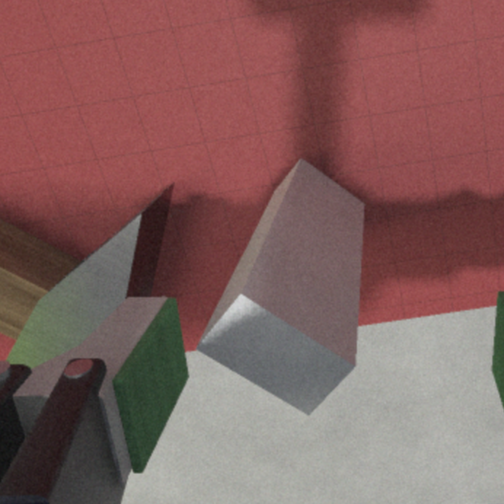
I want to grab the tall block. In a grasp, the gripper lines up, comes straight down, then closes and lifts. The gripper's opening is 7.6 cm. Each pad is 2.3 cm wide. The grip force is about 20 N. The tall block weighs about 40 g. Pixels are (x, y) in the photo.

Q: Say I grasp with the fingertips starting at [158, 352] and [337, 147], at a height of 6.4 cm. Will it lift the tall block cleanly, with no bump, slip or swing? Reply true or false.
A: true
